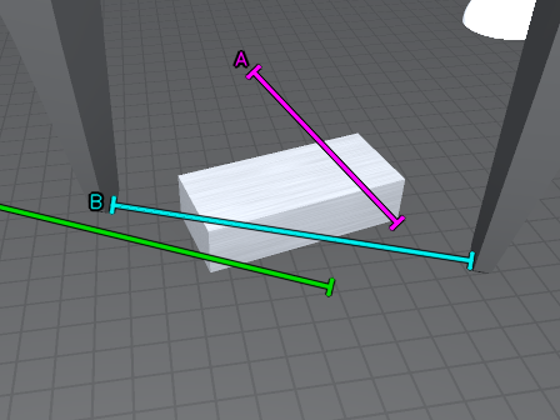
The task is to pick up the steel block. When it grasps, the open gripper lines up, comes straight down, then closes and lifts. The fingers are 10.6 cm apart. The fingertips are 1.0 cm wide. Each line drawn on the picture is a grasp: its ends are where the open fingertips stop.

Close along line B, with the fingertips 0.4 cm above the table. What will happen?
It's held firmly, and lifts cleanly.
